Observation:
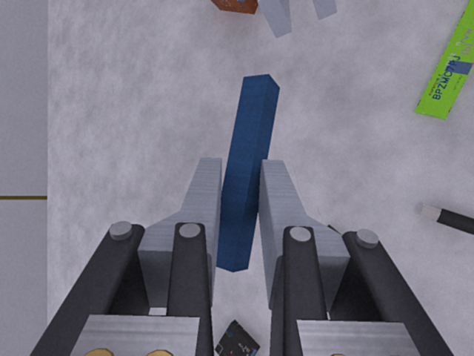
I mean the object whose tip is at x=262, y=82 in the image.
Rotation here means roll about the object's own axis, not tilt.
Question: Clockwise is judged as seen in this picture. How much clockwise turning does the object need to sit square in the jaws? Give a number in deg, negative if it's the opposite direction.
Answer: 32
